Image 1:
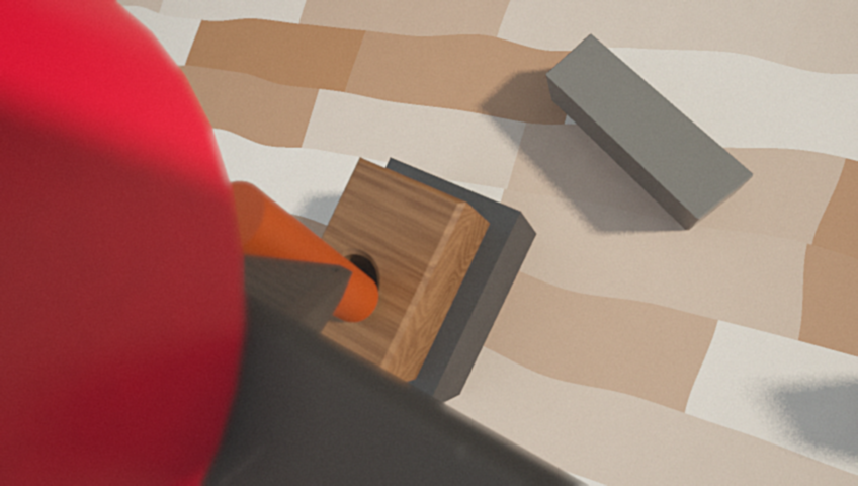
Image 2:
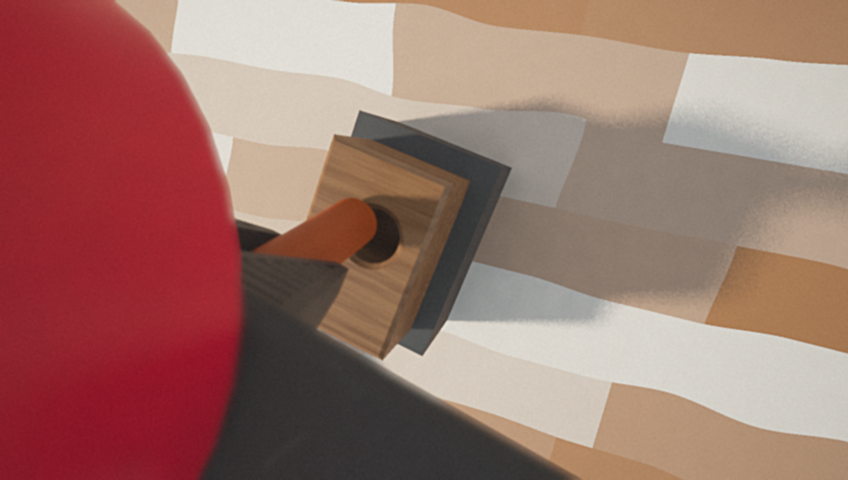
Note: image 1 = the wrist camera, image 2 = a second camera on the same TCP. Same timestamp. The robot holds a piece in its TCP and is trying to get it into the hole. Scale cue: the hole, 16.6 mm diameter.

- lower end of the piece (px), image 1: [355, 298]
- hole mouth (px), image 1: [349, 281]
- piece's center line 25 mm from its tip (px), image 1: [313, 271]
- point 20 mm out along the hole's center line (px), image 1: [310, 274]
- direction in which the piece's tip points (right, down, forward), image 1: [0.24, 0.36, 0.90]
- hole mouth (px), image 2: [371, 236]
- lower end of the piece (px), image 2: [354, 221]
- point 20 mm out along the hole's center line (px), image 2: [341, 248]
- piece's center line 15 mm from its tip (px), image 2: [327, 239]
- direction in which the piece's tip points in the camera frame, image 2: [0.31, -0.36, 0.88]
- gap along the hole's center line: 2.8 mm
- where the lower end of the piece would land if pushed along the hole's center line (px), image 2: [358, 220]
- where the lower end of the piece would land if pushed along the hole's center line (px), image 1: [359, 298]
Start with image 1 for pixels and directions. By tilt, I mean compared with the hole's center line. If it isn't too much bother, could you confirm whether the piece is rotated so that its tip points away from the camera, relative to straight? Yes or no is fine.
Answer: Yes
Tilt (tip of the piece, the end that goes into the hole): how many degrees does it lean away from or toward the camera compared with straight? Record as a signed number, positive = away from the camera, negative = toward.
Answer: 3°
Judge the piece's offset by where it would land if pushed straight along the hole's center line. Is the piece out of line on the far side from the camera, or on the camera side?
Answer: On the camera side, 4.2 mm.
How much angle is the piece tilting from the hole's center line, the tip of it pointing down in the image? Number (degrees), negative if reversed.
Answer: 12
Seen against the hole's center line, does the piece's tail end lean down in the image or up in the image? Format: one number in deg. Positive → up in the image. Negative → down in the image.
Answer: 12
